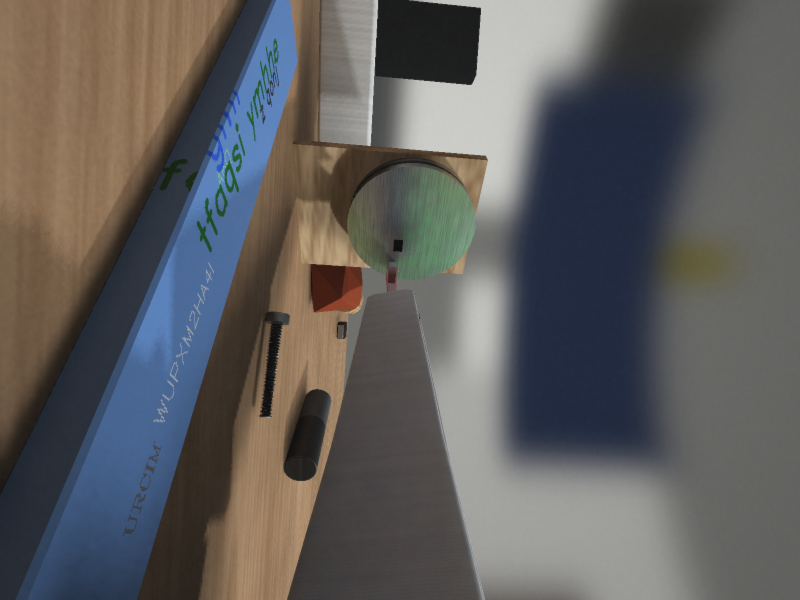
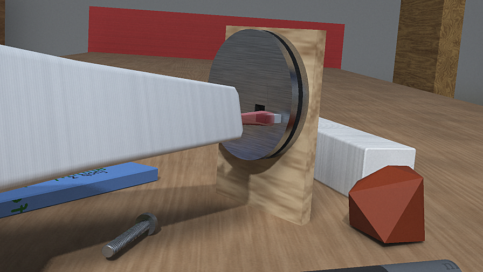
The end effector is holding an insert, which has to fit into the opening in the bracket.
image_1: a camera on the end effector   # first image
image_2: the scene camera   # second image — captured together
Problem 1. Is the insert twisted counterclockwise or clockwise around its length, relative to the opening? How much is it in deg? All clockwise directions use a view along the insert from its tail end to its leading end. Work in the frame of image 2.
1° counterclockwise
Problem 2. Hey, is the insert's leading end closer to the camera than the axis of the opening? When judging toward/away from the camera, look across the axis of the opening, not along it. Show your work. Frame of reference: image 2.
Image 2: leading end at (276, 118), opening at (259, 109)
Image 1: leading end at (392, 266), opening at (397, 245)
Let g be the gap along the axis, d the offset away from image 2's camera, and s the offset downward in image 2
s ≈ 3.4 mm
In image 2 it looks -6.4 mm out along the axis: 0.75 g + 0.66 d - 0.01 s = -6.4
In image 1 it looks 8.8 mm out along the axis: 0.53 g - 0.85 d + 0.07 s = 8.8
Solving: g = 0.2 mm, d = -9.9 mm
Answer: yes
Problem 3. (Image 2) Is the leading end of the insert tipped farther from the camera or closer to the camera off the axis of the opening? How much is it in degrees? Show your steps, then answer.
If it were straight, the insert would be seen about 47° from end-on
It's seen about 44° from end-on
Its tail end leans 47 - 44 = 3° closer to the camera, so its leading end points farther from the camera
Answer: 3° farther
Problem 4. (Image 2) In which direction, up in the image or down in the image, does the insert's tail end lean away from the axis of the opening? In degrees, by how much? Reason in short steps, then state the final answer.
Leading end at (276, 118)
10 mm back along its center line: (257, 118)
If it were straight, that would be at (256, 118)
The difference has a component of 0.1 px up in the image
At about 2.73 px/mm, that's 0.1 / 2.73 = 0.0 mm
Its tail end leans asin(0.0 / 10) = 0° that way
Answer: 0°
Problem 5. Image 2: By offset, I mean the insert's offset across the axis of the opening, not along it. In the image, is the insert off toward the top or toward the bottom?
Bottom
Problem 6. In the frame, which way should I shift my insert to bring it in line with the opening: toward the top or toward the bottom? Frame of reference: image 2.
top
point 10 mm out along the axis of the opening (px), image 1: (397, 259)
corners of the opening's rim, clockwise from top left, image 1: (394, 239), (402, 240), (401, 251), (393, 251)
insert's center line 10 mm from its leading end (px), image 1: (391, 281)
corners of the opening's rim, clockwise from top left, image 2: (255, 104), (264, 106), (263, 115), (254, 113)
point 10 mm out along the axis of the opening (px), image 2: (239, 110)
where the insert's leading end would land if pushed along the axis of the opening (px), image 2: (277, 118)
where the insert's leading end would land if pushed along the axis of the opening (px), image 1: (392, 265)
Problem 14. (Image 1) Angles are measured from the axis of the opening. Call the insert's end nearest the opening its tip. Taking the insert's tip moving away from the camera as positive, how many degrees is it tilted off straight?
-3°
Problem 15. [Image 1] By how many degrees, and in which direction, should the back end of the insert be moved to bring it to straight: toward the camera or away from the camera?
3°, toward the camera
